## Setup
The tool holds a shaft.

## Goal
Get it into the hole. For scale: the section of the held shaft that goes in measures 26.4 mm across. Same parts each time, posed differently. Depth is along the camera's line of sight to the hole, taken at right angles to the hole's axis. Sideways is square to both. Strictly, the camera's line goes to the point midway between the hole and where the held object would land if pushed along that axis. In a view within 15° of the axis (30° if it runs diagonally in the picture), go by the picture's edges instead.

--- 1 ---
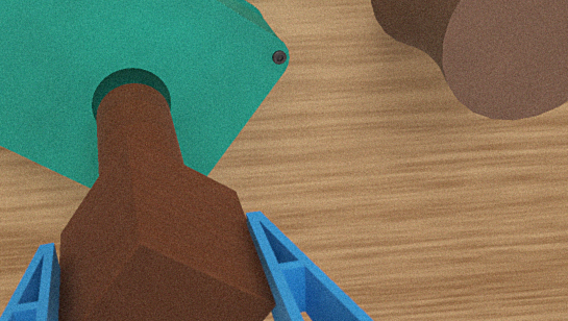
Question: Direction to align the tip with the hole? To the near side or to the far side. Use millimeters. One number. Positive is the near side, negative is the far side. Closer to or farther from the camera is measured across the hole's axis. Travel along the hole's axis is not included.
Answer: 0
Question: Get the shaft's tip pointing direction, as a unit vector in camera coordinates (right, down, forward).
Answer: [-0.09, -0.47, 0.88]
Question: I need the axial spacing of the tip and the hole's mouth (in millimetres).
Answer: 11

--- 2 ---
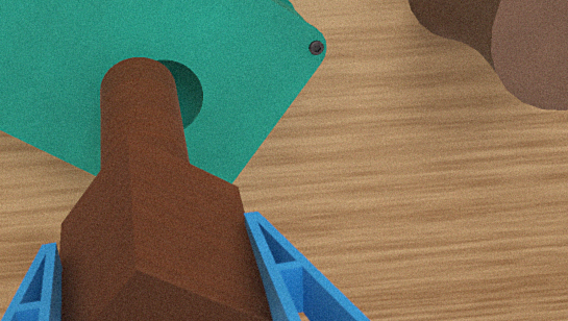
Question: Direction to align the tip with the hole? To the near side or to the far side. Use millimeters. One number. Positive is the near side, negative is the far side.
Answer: -6
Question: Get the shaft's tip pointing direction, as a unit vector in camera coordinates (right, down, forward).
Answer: [-0.06, -0.59, 0.81]
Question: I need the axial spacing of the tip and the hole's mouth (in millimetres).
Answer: 2

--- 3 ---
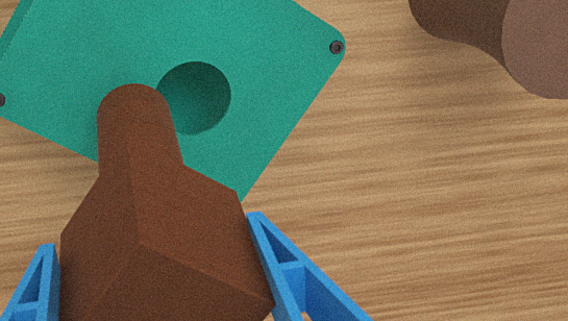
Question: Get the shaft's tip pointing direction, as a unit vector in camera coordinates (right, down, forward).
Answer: [-0.09, -0.47, 0.88]
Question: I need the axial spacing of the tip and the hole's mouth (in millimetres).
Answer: 8

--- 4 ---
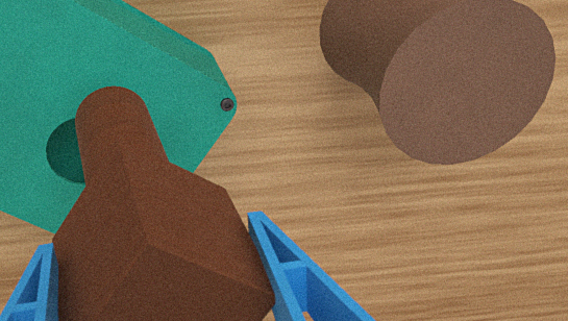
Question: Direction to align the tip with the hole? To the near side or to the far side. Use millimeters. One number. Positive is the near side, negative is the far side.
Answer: -17
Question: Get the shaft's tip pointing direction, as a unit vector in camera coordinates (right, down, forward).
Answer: [-0.17, -0.46, 0.87]
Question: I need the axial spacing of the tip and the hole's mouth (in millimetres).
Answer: 11

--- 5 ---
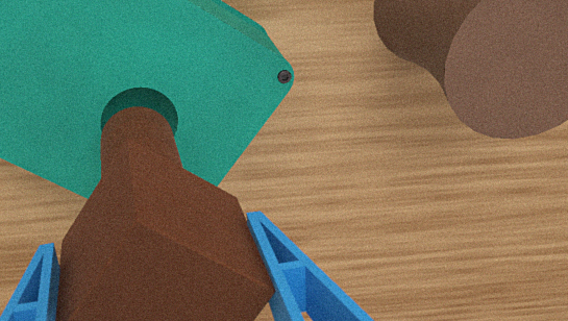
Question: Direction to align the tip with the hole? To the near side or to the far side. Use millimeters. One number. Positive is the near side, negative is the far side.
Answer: 1
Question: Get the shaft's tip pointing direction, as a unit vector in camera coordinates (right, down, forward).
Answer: [-0.07, -0.36, 0.93]
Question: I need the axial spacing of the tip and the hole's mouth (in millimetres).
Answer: 13

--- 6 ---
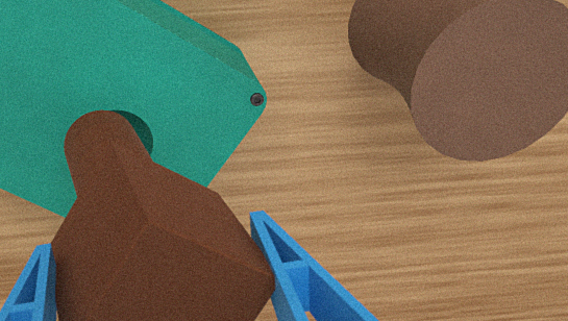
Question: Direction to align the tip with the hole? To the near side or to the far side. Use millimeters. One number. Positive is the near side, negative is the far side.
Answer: -8
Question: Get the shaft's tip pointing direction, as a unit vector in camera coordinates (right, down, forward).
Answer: [-0.22, -0.35, 0.91]
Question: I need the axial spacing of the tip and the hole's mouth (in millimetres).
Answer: 15

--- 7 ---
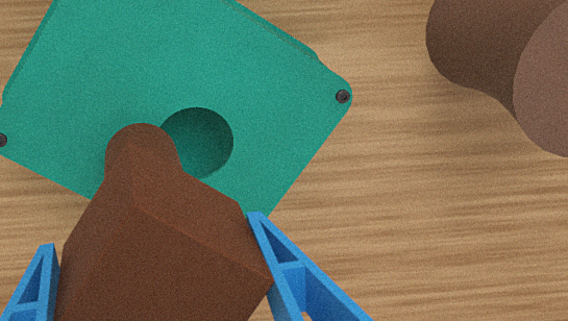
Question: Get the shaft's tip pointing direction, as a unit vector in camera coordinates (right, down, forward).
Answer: [-0.06, -0.29, 0.96]
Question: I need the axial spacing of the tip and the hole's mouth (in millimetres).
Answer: 3
